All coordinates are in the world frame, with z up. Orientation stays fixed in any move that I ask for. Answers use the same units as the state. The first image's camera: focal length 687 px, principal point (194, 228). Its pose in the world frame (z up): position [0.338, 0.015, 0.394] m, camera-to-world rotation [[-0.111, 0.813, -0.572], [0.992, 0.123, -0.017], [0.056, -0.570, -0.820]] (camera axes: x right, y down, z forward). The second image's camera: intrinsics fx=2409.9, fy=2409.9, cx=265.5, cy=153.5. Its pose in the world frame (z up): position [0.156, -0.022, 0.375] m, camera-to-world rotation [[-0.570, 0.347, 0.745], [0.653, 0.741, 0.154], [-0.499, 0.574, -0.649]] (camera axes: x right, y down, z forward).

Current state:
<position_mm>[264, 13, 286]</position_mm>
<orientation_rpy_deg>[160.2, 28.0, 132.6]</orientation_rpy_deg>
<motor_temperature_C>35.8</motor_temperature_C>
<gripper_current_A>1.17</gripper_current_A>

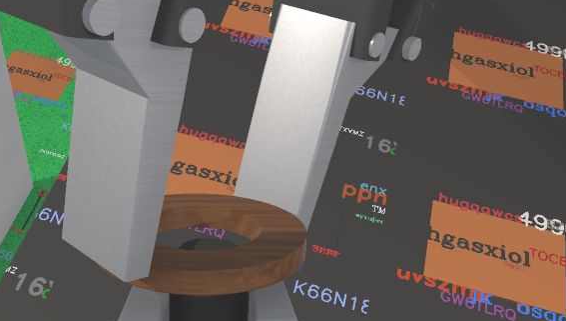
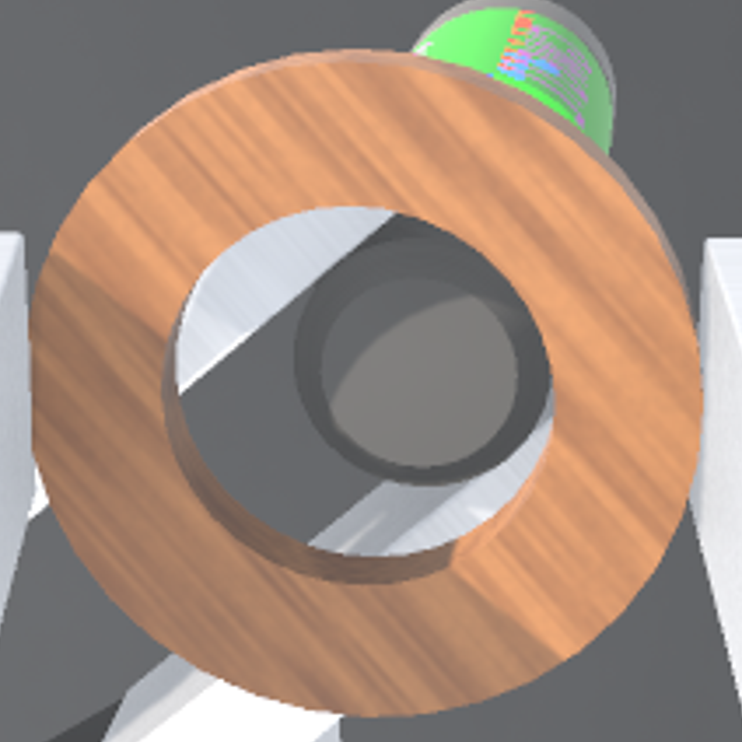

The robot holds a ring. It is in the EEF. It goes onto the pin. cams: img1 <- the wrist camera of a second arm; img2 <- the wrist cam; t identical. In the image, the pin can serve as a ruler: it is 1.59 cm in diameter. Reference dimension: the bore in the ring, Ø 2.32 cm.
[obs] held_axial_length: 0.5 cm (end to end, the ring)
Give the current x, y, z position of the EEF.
[264, 13, 286]

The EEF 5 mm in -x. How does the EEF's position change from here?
[-5, 0, 0]

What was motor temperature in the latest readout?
35.8 C

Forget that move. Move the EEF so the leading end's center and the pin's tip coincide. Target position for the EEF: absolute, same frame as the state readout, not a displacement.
[262, 15, 284]
